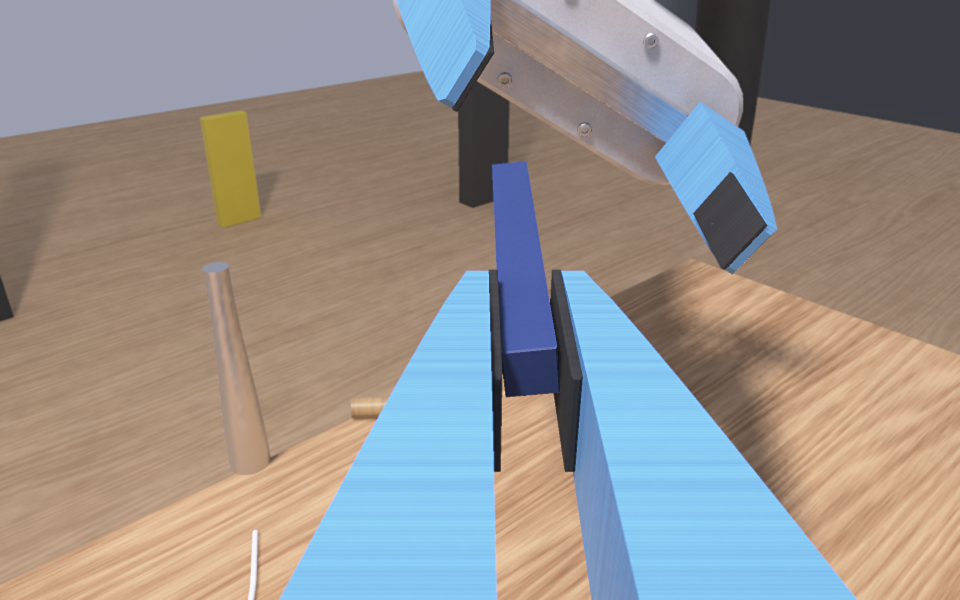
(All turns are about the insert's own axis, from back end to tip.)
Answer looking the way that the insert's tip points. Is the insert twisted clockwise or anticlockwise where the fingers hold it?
Anticlockwise
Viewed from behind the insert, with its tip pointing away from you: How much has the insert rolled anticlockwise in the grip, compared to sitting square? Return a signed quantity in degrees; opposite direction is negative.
6
